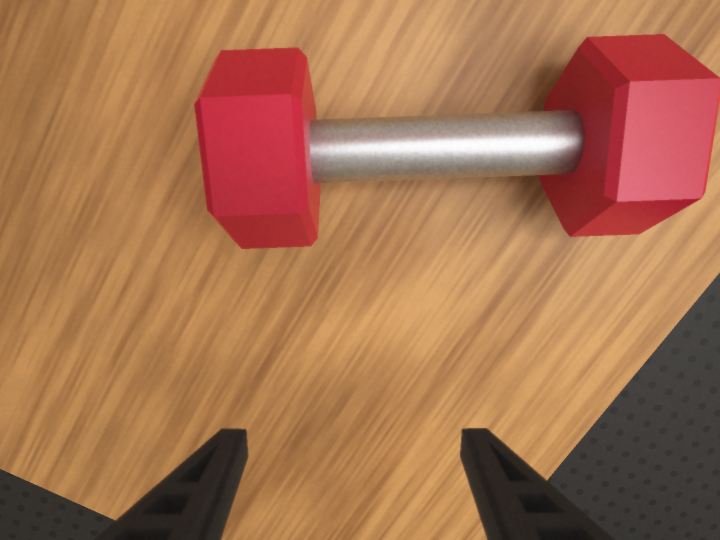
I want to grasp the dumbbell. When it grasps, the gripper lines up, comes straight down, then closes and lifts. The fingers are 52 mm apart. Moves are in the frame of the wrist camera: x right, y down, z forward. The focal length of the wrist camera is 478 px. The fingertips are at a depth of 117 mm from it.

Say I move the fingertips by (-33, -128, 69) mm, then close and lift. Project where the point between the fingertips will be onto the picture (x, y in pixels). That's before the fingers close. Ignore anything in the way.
(271, 48)

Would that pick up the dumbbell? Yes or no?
No
